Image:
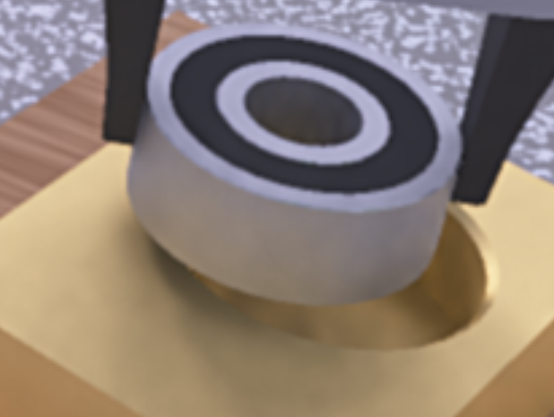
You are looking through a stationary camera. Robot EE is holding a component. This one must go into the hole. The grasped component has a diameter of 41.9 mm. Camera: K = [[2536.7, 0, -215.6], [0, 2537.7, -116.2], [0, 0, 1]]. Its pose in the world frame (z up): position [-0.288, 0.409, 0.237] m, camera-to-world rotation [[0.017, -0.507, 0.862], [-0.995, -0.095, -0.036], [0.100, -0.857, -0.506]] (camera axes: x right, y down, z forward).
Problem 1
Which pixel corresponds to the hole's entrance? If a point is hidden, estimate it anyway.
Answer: [331, 239]

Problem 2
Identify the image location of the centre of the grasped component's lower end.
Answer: [280, 203]

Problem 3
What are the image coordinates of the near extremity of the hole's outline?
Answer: [308, 333]

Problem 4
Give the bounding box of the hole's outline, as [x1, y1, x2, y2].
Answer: [174, 144, 489, 343]

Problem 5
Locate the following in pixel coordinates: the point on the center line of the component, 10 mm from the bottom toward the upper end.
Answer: [295, 143]

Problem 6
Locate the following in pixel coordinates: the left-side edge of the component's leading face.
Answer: [129, 162]

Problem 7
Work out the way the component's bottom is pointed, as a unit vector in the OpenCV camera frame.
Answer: [-0.10, 0.86, 0.51]

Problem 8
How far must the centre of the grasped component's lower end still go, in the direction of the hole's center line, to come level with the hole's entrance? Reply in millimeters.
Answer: 3.4 mm

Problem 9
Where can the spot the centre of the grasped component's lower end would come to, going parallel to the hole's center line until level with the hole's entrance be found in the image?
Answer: [275, 223]

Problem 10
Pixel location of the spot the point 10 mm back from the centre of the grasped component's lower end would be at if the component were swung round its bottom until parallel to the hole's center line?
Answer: [295, 143]

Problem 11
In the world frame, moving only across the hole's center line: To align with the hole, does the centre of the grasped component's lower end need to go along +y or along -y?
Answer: -y

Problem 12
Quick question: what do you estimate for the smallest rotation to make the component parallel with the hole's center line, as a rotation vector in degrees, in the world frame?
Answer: [0, 0, 0]

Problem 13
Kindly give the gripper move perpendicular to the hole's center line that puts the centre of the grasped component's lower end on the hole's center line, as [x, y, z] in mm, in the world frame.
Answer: [-2.3, -7.3, 0.0]

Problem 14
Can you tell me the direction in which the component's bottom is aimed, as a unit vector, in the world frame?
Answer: [0.00, 0.00, -1.00]
